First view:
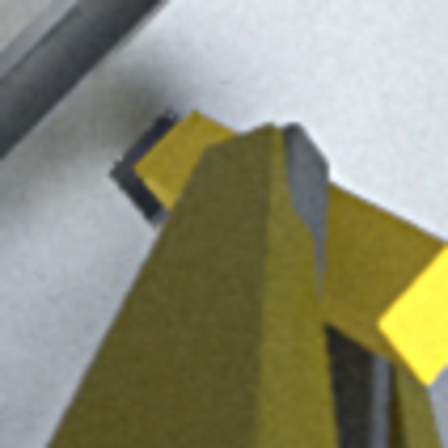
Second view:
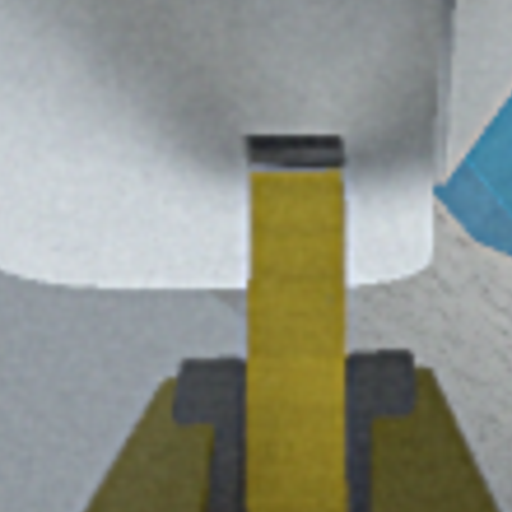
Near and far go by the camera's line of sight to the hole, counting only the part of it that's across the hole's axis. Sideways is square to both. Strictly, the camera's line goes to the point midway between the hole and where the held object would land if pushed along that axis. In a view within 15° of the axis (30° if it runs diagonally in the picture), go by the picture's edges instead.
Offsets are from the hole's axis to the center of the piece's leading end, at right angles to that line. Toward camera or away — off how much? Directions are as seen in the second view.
1 mm away from the camera.
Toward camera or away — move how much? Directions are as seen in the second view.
1 mm toward the camera.
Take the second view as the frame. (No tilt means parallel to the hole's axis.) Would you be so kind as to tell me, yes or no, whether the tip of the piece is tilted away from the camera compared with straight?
Yes
